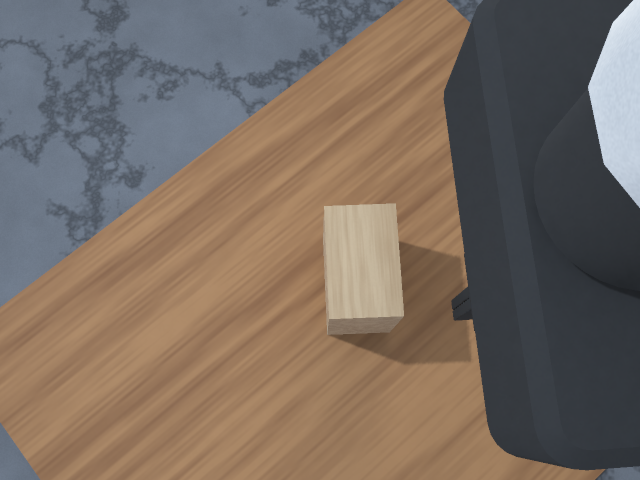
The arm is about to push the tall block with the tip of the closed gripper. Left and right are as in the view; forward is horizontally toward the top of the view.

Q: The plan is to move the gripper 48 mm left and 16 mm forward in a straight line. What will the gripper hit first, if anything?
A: The tall block
